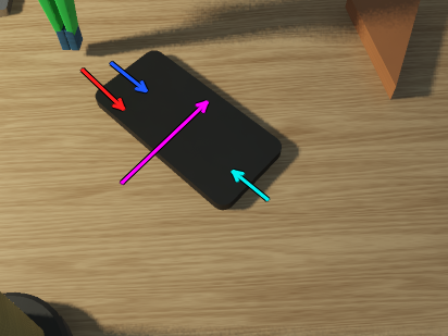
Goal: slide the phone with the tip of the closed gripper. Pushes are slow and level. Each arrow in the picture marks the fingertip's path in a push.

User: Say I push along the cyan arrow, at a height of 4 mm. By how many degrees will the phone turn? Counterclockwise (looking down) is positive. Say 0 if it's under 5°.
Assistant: 0
